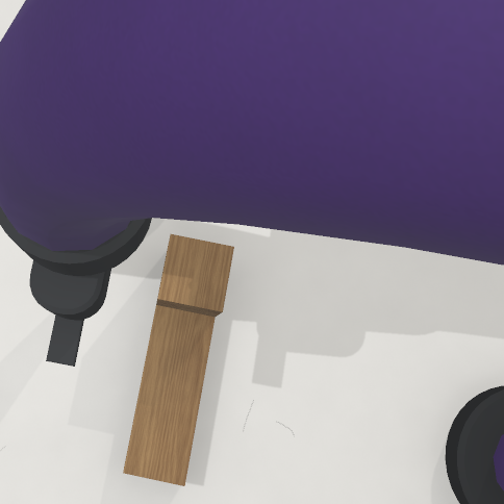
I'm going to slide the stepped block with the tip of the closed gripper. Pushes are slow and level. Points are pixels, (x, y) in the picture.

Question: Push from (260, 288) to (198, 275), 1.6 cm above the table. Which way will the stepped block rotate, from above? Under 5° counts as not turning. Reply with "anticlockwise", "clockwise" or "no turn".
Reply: anticlockwise
